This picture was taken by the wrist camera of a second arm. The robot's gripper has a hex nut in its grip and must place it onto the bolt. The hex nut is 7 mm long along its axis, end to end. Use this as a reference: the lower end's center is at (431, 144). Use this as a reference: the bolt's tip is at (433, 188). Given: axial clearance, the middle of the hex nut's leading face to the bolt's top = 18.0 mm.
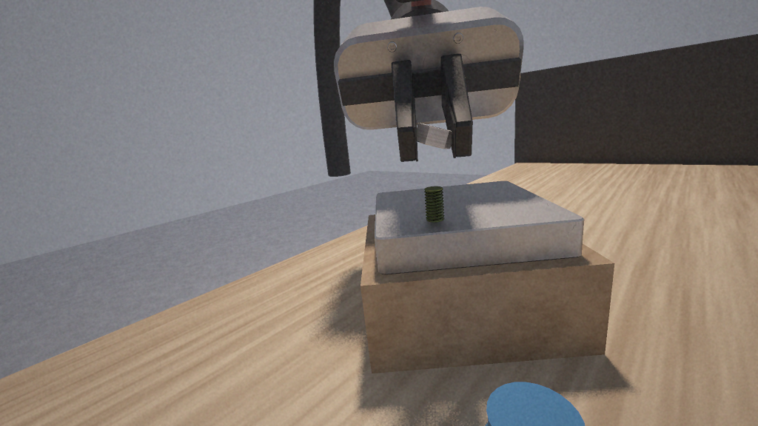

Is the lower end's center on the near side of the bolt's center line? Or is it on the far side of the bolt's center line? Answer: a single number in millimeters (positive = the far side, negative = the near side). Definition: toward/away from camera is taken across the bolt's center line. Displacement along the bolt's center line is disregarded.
-3.9

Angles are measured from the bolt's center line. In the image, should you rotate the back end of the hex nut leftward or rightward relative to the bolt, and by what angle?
Leftward, 19°

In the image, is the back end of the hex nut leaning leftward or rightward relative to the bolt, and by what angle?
Rightward, 19°

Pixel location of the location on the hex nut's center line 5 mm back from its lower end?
(435, 132)

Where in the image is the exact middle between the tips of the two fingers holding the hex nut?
(435, 143)

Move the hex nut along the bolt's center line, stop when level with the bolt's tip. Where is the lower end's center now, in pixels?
(434, 190)

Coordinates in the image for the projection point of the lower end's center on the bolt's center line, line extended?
(431, 144)
